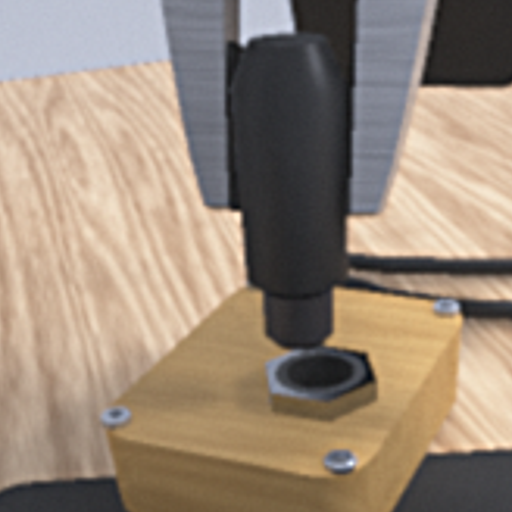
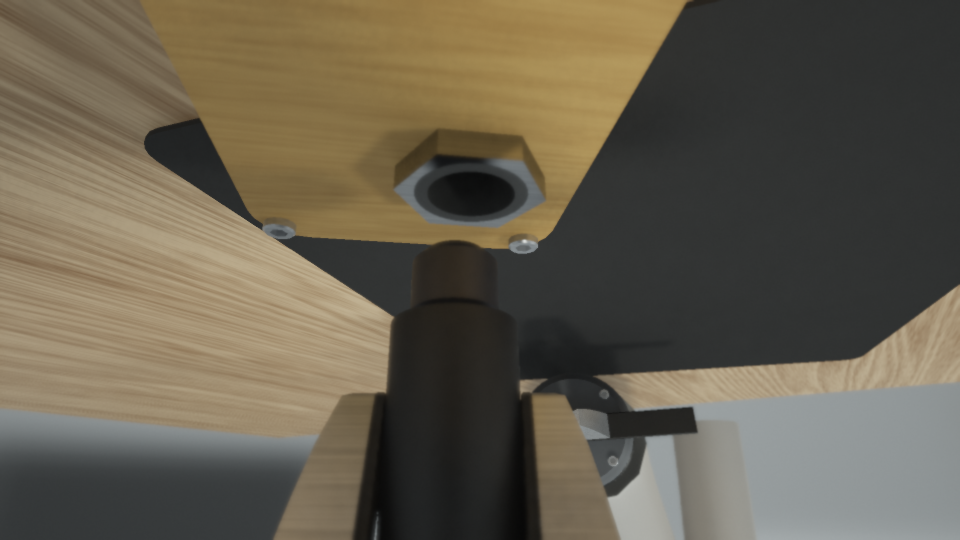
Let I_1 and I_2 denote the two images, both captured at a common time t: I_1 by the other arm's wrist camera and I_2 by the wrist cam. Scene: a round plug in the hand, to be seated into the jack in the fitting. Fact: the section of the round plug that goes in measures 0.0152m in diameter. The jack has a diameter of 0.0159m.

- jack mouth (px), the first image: (320, 371)
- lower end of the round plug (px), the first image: (299, 340)
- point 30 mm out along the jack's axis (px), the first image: (312, 235)
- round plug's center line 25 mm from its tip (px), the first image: (294, 218)
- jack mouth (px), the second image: (471, 195)
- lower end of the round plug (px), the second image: (455, 254)
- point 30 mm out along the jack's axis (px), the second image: (469, 359)
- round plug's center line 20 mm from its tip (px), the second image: (454, 361)
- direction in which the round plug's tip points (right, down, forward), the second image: [-0.01, -0.90, 0.44]
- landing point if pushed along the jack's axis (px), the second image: (456, 208)
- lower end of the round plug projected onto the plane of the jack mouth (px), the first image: (302, 380)

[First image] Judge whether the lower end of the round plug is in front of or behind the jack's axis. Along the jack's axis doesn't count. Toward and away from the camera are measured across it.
in front

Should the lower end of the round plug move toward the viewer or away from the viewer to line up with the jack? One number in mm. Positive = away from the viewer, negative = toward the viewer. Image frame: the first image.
3.8

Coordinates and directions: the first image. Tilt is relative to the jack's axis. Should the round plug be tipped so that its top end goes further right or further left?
left

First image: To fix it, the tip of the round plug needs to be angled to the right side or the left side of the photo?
It needs to be angled to the right side.

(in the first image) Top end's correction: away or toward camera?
toward

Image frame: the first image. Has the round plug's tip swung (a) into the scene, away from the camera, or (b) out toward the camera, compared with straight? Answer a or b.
b
